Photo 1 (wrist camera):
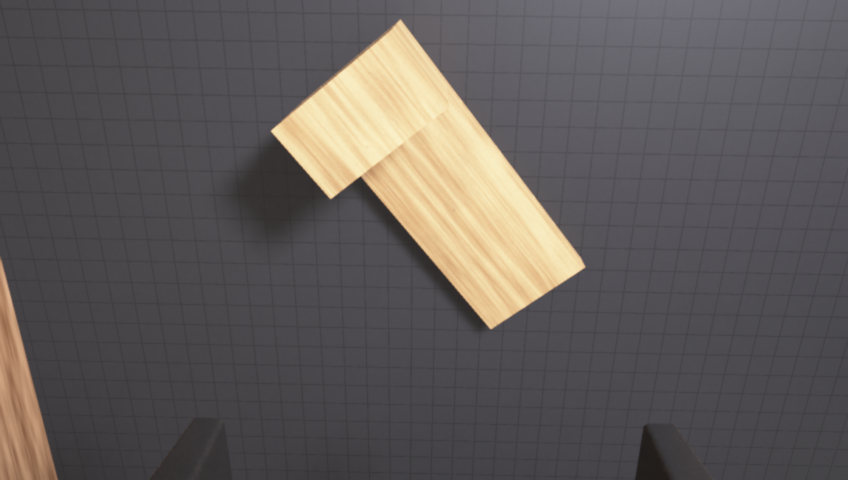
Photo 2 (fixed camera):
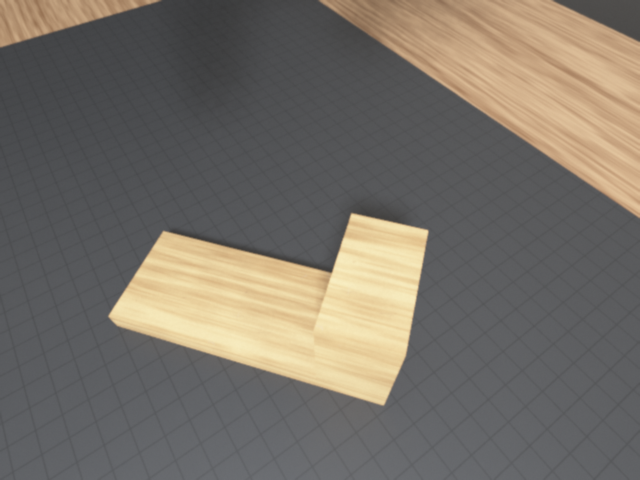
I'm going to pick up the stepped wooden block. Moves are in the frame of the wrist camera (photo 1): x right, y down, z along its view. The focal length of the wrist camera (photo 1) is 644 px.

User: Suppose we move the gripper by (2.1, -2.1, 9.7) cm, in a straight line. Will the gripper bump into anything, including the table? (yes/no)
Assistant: no
